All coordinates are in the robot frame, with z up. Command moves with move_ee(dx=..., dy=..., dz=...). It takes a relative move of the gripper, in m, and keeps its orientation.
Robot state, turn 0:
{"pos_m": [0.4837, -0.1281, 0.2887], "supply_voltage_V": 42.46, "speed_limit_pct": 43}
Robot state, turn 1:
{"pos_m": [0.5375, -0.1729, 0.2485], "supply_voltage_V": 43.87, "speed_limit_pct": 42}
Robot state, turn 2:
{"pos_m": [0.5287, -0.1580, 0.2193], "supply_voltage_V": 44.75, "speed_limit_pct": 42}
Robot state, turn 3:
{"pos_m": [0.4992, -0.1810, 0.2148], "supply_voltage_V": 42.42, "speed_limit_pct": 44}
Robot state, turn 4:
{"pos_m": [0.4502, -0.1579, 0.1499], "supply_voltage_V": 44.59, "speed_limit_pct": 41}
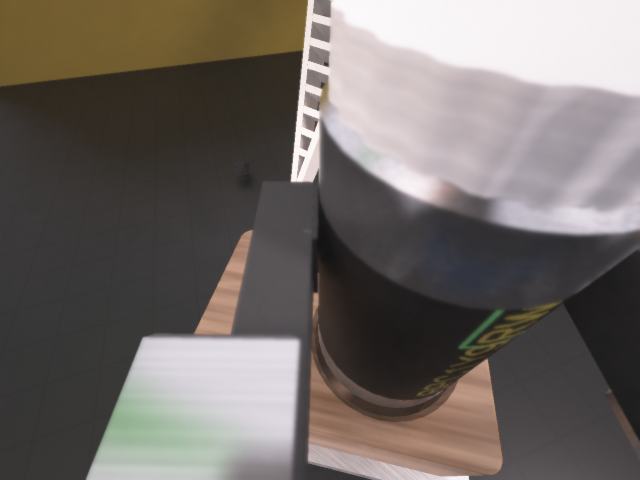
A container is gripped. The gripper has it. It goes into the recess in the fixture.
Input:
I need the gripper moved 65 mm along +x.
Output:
move_ee(dx=0.0650, dy=0.0000, dz=0.0000)
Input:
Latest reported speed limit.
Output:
41%
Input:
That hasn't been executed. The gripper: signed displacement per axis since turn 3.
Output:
[-0.0490, 0.0231, -0.0649]
